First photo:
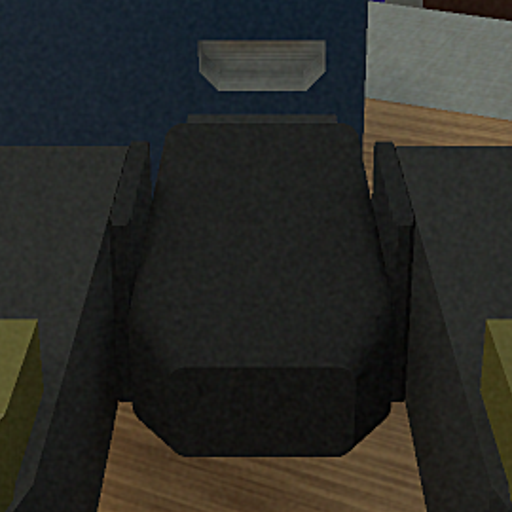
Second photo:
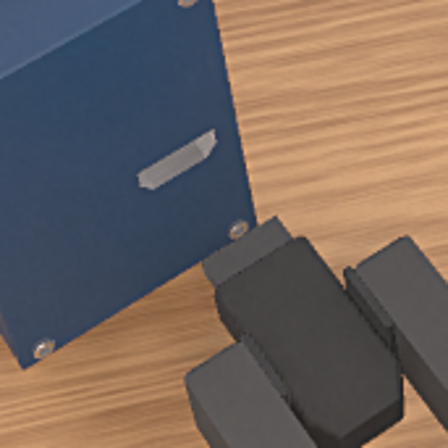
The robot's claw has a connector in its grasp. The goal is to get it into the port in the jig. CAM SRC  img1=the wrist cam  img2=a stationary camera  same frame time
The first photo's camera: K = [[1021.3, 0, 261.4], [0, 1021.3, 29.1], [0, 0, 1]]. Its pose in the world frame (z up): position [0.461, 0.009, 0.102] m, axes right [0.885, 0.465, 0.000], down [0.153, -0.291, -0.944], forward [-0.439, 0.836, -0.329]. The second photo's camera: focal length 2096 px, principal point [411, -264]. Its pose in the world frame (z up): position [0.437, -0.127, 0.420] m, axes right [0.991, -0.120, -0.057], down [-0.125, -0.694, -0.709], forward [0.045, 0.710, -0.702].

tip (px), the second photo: [240, 247]
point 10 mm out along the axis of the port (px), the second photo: [202, 195]
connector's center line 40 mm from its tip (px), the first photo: [261, 344]
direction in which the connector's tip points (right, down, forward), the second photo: [-0.57, -0.56, 0.61]
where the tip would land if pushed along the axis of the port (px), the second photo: [178, 162]
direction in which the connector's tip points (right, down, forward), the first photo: [0.00, -0.33, 0.94]
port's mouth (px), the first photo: [261, 66]

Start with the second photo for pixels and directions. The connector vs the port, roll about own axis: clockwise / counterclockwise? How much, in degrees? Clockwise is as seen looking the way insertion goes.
0°

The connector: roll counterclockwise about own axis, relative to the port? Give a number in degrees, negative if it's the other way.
0
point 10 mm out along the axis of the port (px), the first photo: [261, 92]
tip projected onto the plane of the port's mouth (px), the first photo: [261, 66]
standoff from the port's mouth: 25.4 mm
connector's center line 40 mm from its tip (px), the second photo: [347, 394]
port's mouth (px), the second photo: [178, 162]
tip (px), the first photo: [261, 141]
